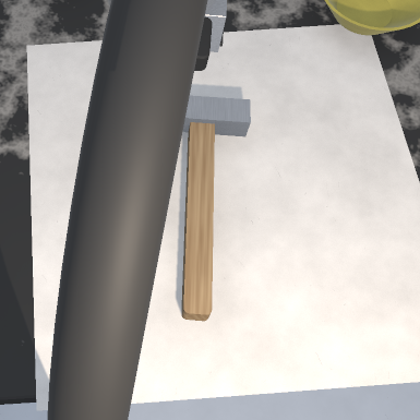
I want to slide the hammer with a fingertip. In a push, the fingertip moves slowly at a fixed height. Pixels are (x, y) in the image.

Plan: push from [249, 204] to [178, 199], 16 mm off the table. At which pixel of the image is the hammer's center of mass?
[204, 125]

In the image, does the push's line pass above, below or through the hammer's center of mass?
Below it

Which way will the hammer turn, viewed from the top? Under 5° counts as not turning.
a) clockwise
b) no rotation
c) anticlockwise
a
